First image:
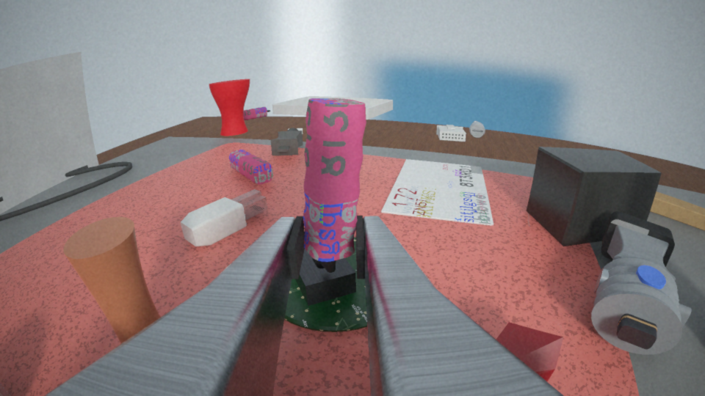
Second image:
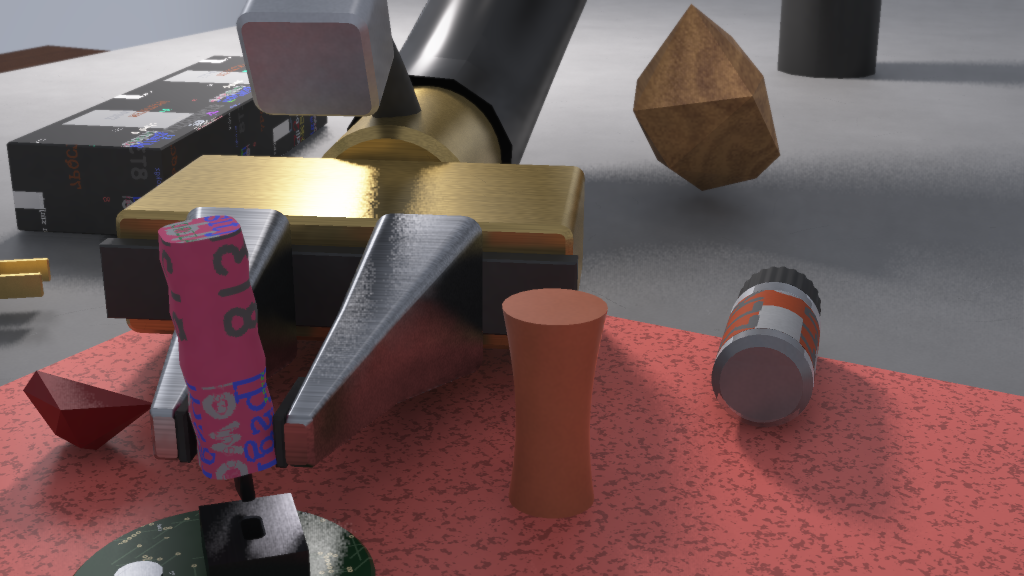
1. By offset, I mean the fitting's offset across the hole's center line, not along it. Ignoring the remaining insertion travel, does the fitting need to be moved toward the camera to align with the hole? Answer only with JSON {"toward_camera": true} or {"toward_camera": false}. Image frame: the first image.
{"toward_camera": false}
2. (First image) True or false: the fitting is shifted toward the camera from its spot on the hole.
True
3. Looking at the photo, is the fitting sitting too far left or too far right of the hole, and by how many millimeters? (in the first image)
Too far right, 2.2 mm
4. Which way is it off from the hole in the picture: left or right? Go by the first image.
Right
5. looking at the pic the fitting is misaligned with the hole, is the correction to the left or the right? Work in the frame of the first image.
to the left
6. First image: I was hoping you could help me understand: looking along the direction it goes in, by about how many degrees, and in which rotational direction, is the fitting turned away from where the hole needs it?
6° counterclockwise
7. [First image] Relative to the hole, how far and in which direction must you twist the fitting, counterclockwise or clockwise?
Twist it 6° clockwise.
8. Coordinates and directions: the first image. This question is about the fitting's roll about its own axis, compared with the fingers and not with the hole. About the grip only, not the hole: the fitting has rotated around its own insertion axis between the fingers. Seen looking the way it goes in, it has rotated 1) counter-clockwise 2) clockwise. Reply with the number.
1
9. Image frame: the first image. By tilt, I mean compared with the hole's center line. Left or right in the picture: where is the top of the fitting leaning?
Right
